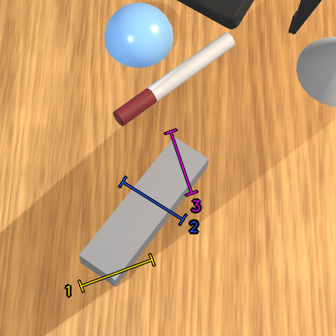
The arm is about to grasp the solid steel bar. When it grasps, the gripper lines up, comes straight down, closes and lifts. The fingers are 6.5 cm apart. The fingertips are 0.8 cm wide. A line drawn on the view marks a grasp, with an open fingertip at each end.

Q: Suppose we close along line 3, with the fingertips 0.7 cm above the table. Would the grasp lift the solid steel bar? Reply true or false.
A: false
